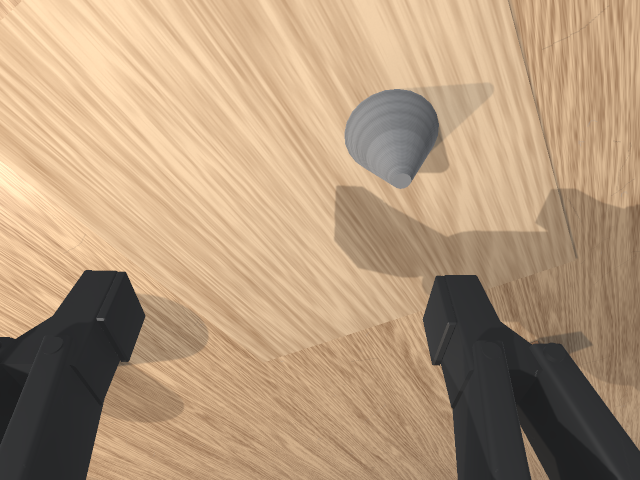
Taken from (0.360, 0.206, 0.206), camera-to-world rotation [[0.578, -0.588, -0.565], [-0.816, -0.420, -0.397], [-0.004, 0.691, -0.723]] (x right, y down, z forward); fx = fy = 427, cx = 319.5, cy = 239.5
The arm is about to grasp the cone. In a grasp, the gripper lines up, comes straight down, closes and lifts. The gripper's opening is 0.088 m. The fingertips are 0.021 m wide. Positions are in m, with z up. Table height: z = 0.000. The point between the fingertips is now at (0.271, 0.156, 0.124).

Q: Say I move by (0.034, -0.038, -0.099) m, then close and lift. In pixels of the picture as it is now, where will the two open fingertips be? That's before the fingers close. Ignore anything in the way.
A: (312, 118) and (503, 121)

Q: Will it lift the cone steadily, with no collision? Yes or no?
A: No

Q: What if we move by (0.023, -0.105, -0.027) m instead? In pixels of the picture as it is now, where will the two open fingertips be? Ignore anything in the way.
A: (424, 308) and (635, 310)

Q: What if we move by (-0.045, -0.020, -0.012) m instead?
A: (158, 347) and (378, 349)

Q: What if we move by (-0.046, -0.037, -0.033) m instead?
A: (206, 319) and (400, 322)

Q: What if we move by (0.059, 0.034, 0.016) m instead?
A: (26, 110) and (555, 118)

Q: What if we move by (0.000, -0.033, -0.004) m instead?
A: (236, 320) and (495, 324)

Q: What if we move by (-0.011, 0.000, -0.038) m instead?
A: (159, 230) and (390, 233)

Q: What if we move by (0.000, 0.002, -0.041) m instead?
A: (167, 205) and (405, 209)

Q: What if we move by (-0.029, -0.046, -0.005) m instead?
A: (232, 366) and (456, 368)
